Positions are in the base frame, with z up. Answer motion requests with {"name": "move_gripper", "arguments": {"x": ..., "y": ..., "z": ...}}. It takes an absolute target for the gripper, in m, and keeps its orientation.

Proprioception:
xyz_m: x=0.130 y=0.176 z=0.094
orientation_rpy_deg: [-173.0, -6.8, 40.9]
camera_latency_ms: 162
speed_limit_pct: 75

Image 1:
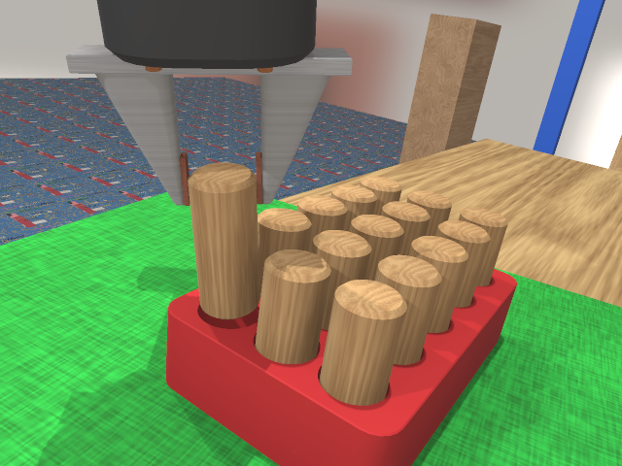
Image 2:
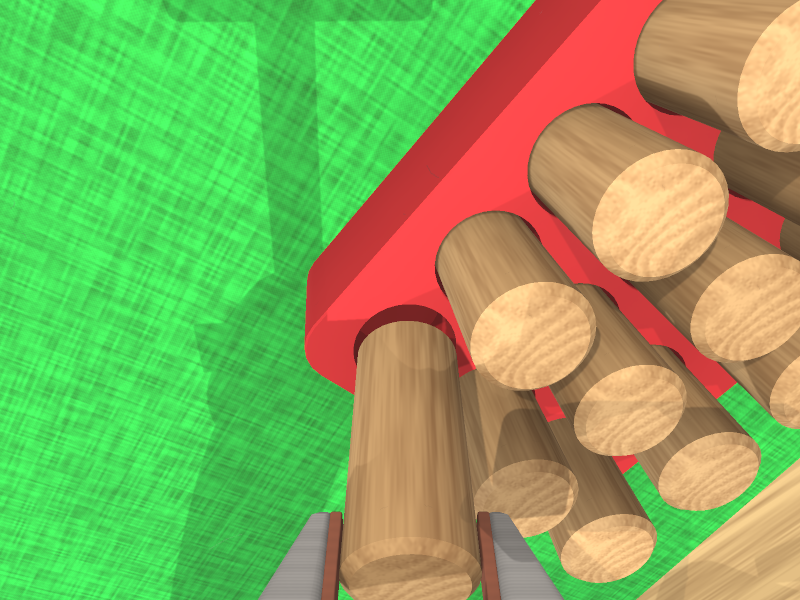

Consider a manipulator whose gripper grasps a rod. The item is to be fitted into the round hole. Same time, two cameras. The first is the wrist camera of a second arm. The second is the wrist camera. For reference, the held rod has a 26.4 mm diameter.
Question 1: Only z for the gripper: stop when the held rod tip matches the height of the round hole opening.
{"name": "move_gripper", "arguments": {"x": 0.130, "y": 0.176, "z": 0.090}}
